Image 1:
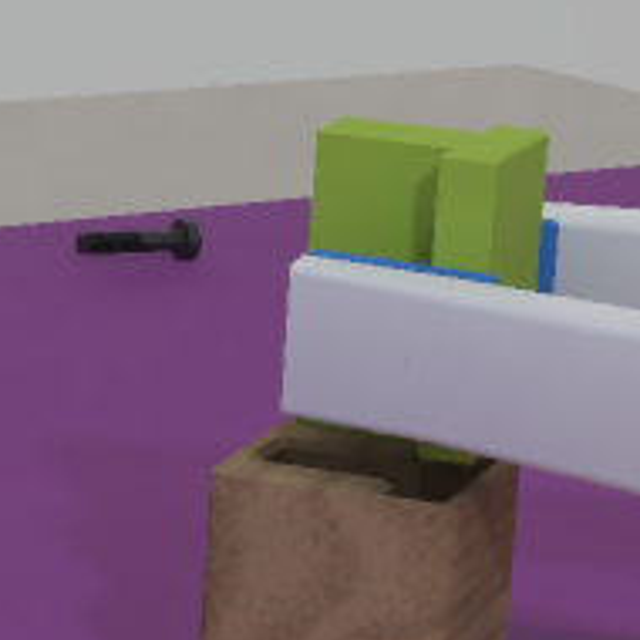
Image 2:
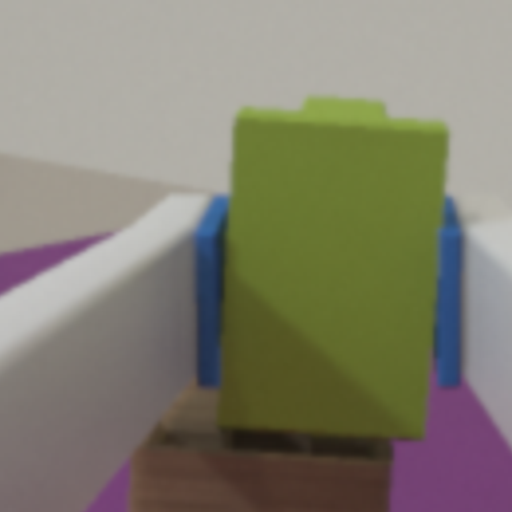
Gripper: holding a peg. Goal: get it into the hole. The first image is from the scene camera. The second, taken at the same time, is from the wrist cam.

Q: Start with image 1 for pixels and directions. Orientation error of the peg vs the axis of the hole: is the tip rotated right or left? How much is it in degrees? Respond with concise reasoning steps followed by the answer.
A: Tip at (403, 431)
30 mm back along its center line: (422, 179)
If it were straight, that would be at (422, 179)
The difference has a component of 0.0 px left
At about 8.71 px/mm, that's 0.0 / 8.71 = 0.0 mm
Its top leans asin(0.0 / 30) = 0° that way
Answer: 0°
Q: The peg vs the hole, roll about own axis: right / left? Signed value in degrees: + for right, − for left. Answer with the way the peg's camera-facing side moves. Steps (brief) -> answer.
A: Across its tip, its midline runs from (312, 418) to (495, 445)
Matched to the hole, that would run from (313, 418) to (495, 445)
So it's rolled about 0°
Answer: 0
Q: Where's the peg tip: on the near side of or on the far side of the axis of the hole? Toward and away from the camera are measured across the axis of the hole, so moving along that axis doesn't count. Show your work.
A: Image 1: tip at (403, 431), hole at (368, 462)
Image 2: tip at (323, 405), hole at (269, 417)
Let g be the gap along the axis, d the offset away from image 1's camera, and s the offset to the right in image 1
s ≈ 3.8 mm
In image 1 it looks 3.9 mm out along the axis: 0.97 g + 0.25 d = 3.9
In image 2 it looks 6.2 mm across the axis (right is positive): 0.97 d + 0.23 s = 6.2
Solving: g = 2.6 mm, d = 5.5 mm
Answer: Far side
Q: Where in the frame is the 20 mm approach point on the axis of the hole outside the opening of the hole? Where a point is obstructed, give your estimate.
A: (381, 293)
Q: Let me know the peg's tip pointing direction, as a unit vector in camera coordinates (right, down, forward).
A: [-0.06, 0.98, 0.18]
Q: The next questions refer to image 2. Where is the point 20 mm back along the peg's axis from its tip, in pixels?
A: (334, 240)
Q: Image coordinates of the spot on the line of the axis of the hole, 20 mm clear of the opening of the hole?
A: (280, 254)
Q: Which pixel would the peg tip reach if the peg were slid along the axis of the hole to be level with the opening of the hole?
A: (321, 426)
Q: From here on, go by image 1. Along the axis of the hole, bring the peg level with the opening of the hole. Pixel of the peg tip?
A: (401, 453)
